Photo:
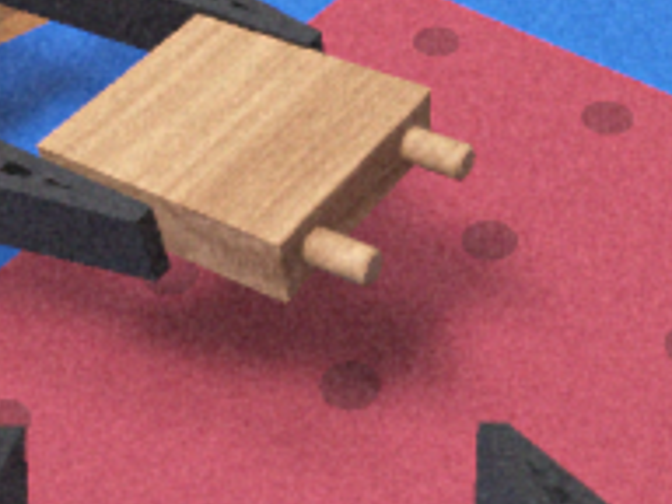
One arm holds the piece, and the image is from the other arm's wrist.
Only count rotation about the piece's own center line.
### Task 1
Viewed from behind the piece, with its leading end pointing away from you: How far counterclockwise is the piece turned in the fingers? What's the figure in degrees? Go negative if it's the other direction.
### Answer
5
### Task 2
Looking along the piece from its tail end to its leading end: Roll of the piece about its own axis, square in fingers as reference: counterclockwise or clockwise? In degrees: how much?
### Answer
Counterclockwise, 5 degrees
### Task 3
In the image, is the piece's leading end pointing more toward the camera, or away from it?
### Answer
Toward
